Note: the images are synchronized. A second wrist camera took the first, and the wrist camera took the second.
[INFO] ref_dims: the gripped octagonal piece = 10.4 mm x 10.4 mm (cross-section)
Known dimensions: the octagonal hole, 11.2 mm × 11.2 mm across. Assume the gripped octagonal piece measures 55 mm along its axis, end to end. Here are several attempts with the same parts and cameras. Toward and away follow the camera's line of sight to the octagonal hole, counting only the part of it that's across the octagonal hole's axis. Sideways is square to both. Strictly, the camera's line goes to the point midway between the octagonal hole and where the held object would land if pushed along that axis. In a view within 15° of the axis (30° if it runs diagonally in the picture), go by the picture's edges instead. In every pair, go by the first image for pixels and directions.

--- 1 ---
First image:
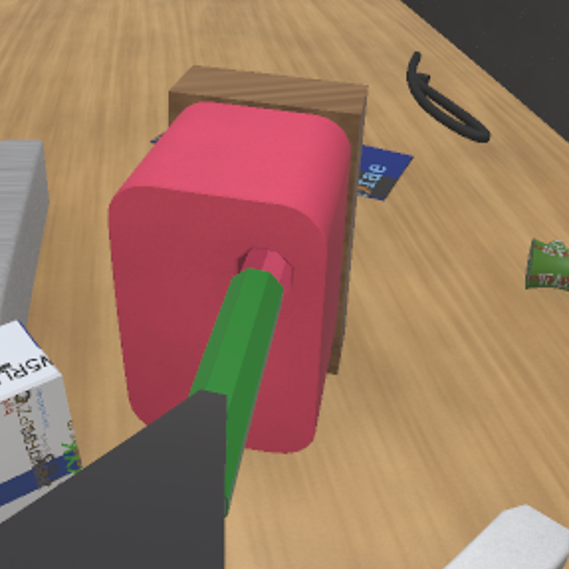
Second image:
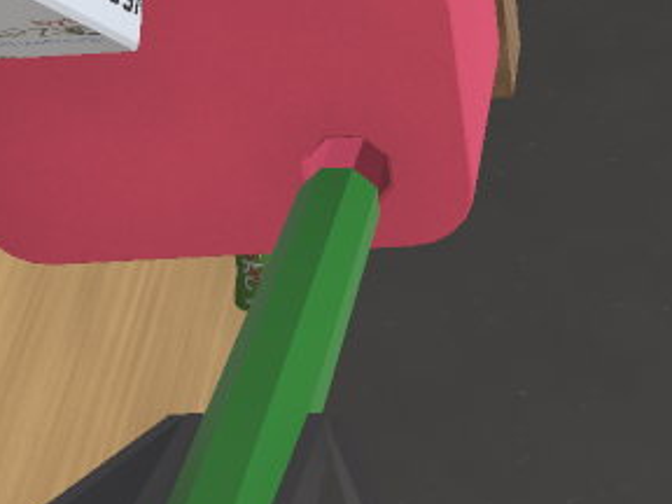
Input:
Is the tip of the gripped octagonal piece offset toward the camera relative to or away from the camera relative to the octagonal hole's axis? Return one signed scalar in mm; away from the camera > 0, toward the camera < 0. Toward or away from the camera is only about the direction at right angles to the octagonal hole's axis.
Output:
-0.2

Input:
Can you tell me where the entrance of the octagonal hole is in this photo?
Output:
(263, 273)

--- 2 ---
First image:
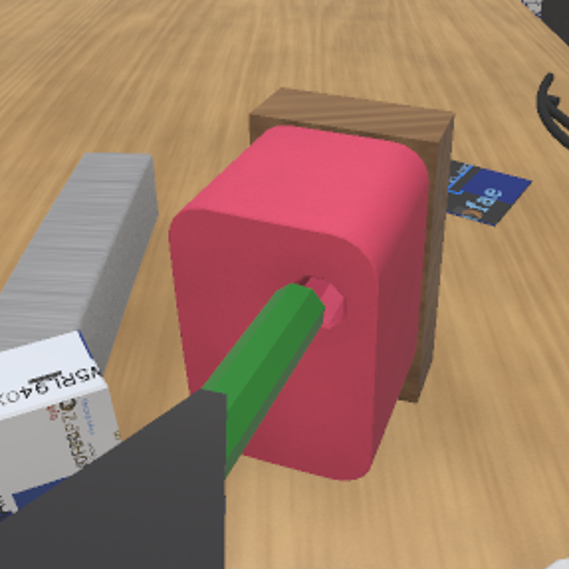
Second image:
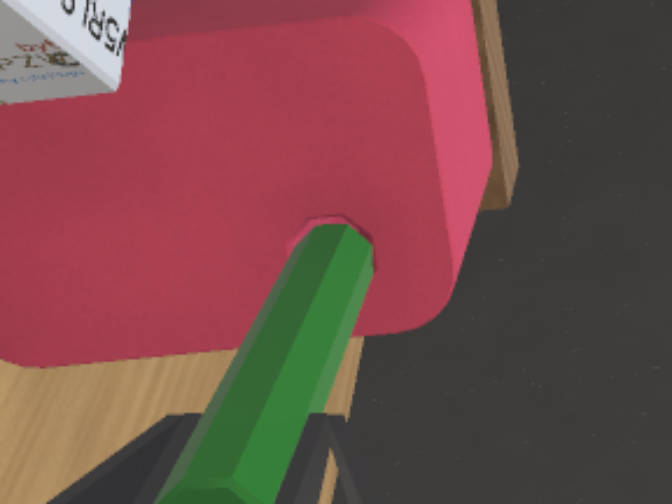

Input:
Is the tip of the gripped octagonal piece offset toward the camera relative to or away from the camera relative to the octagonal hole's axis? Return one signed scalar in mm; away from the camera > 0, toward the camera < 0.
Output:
-1.0

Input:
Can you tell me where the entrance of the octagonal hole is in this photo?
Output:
(317, 302)

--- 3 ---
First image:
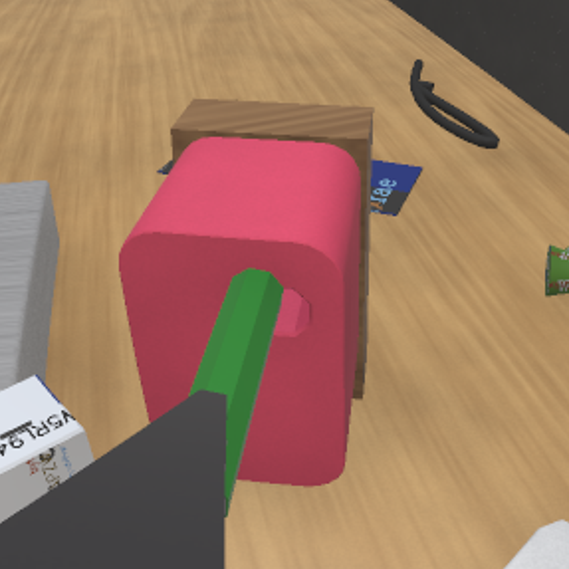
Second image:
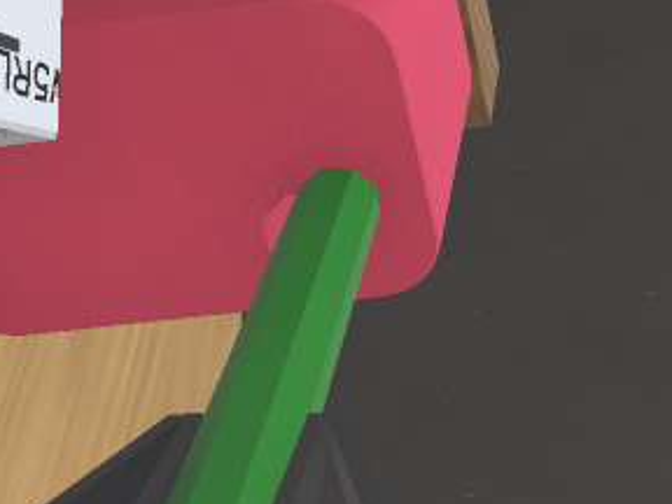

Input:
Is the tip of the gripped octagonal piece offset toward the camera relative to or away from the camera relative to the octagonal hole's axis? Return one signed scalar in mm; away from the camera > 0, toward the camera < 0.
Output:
-3.9

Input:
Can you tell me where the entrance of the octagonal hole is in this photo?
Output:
(281, 312)

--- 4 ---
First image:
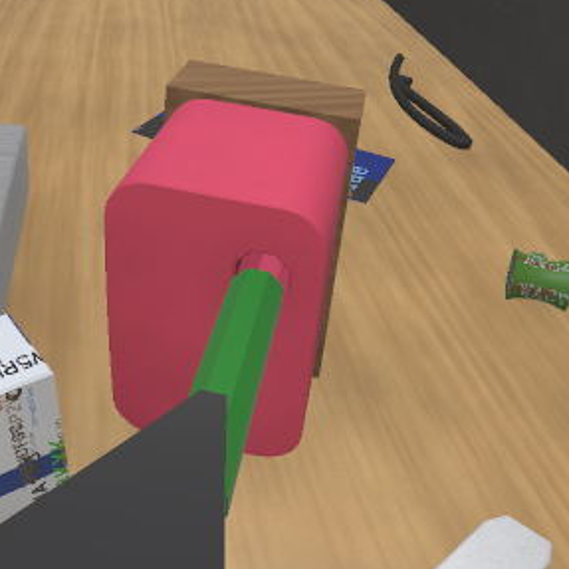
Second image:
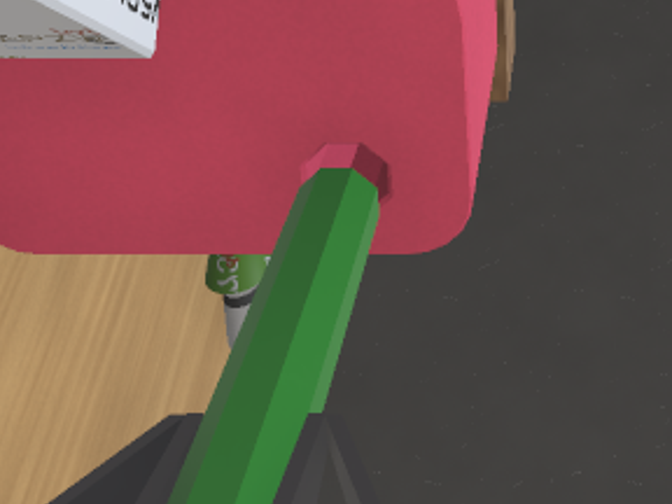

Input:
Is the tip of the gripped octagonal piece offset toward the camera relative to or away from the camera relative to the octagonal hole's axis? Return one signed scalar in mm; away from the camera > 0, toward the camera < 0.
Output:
0.0

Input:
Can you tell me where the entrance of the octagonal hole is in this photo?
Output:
(261, 277)

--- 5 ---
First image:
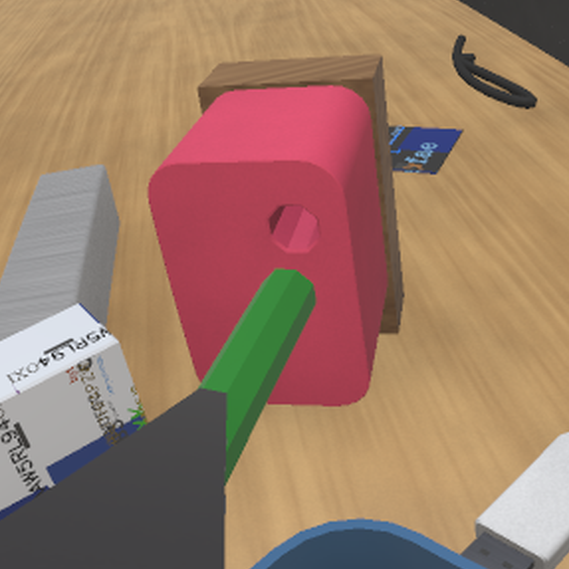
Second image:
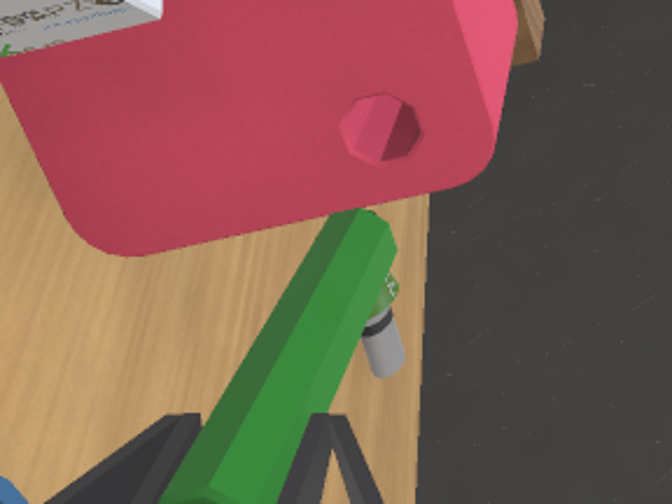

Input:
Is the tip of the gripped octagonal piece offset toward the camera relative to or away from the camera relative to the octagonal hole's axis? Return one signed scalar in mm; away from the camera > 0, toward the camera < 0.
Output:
-1.9

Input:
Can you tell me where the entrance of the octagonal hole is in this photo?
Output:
(293, 228)

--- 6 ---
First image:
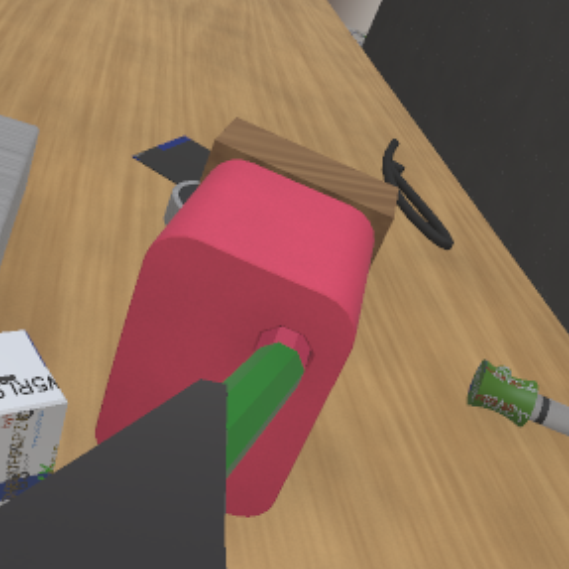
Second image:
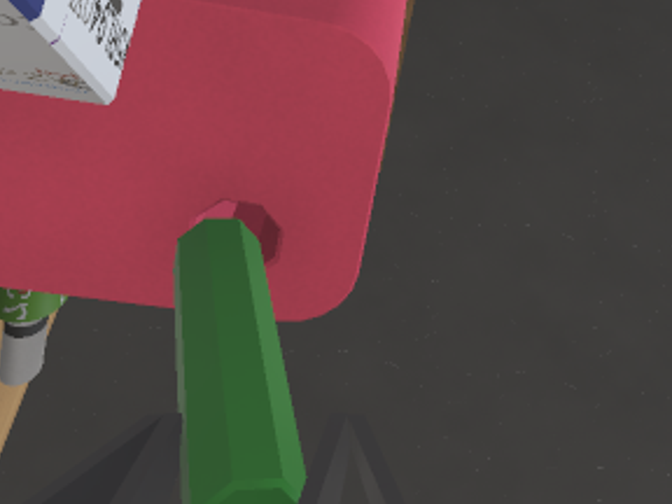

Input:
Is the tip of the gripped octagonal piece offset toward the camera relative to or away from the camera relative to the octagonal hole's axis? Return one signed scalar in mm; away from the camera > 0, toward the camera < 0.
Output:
1.9

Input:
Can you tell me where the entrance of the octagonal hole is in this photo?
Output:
(283, 352)
